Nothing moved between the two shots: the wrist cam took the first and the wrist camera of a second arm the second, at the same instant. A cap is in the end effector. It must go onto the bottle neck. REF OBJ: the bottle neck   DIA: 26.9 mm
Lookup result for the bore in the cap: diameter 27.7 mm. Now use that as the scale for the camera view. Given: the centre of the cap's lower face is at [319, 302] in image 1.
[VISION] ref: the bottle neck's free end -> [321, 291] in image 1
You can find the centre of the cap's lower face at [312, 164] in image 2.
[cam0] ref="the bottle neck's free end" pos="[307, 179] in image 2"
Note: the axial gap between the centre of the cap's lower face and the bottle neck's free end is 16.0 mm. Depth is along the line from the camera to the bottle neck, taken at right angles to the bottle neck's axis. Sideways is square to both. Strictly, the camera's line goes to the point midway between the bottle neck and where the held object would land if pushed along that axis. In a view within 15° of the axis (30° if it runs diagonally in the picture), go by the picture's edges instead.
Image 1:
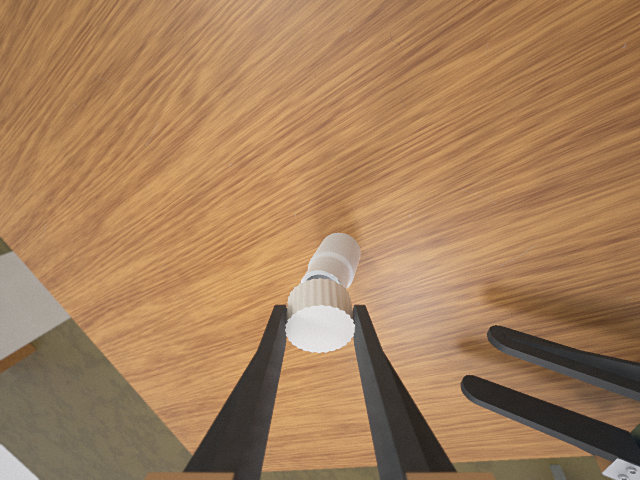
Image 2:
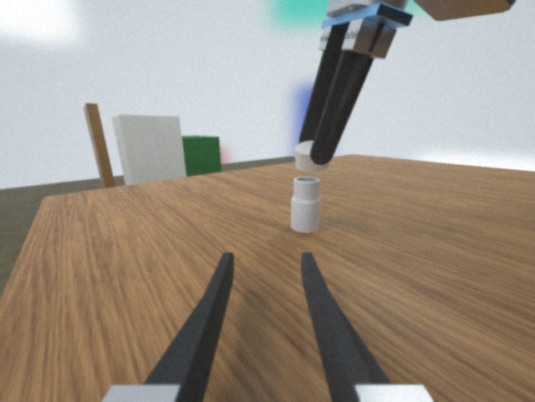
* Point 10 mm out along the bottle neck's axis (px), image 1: [316, 300]
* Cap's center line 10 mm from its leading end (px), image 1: [319, 317]
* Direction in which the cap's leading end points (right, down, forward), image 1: [-0.02, -0.54, 0.84]
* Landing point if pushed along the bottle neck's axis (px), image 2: [311, 179]
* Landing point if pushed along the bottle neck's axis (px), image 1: [326, 286]

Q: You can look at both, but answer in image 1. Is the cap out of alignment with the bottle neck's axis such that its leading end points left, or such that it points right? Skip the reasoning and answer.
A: Left

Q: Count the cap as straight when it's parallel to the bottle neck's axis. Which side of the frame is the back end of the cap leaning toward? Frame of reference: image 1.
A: Right

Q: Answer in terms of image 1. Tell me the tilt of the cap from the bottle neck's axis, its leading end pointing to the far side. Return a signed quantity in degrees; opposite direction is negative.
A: -2

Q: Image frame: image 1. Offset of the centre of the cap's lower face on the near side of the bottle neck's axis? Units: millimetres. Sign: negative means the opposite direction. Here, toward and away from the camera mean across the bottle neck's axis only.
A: 4.5

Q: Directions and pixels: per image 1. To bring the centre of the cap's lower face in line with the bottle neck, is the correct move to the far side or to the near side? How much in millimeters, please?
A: 4.5 mm to the far side

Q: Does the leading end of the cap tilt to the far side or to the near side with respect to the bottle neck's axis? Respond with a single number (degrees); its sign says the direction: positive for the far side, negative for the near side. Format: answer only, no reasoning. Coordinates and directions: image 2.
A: 18

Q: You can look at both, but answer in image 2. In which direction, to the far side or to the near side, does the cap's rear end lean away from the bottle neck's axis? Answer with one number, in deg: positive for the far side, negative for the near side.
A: -18
